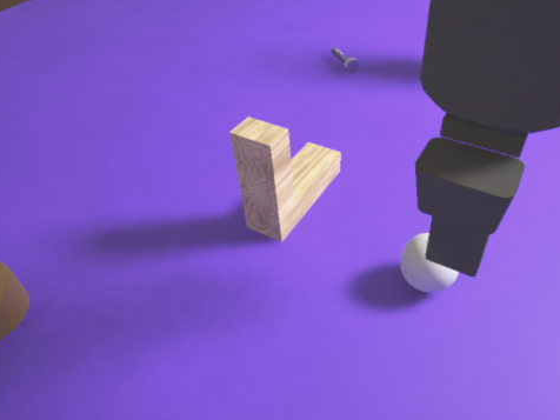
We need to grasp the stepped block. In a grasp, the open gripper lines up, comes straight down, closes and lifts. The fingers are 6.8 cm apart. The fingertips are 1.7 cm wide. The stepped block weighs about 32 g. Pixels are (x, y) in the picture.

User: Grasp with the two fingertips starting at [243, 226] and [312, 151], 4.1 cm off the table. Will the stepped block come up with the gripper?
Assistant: Yes
